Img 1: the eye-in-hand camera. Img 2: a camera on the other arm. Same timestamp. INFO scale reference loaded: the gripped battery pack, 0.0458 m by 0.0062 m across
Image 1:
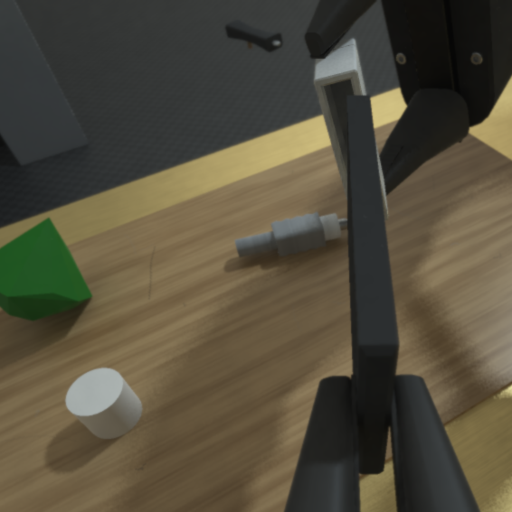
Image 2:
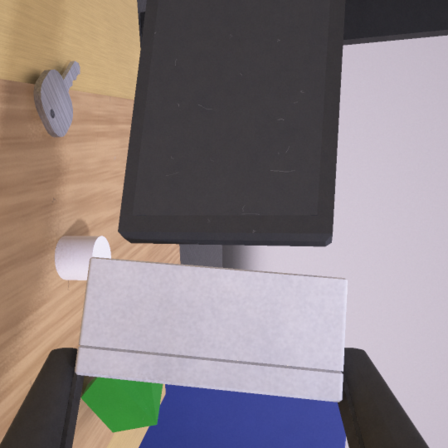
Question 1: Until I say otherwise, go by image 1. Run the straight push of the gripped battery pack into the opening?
Not yet. Twist the gripped battery pack 13.1° anticlockwise, as seen from its tail end. Then push it straight in.
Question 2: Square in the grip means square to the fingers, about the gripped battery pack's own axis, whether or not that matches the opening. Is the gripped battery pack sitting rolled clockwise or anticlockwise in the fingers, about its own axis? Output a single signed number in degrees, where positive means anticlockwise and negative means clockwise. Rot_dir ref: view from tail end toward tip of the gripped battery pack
0.0
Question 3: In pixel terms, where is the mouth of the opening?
[355, 159]
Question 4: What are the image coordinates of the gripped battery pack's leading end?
[357, 169]
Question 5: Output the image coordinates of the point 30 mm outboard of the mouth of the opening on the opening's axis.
[359, 217]
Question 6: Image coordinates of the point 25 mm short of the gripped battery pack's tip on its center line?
[360, 219]
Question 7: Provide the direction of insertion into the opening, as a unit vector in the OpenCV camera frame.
[-0.02, -0.76, 0.65]
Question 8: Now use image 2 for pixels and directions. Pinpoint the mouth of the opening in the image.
[215, 273]
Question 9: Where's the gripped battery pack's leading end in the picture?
[219, 242]
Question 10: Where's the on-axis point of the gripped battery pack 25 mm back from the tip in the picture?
[229, 134]
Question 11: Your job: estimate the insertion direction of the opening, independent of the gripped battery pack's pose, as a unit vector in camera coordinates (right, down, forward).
[-0.10, 0.98, -0.14]
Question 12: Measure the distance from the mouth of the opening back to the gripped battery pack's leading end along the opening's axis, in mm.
6.7
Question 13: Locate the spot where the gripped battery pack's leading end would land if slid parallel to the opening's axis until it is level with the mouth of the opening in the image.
[217, 272]
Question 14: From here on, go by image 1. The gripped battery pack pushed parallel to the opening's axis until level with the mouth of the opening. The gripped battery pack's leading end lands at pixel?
[356, 157]
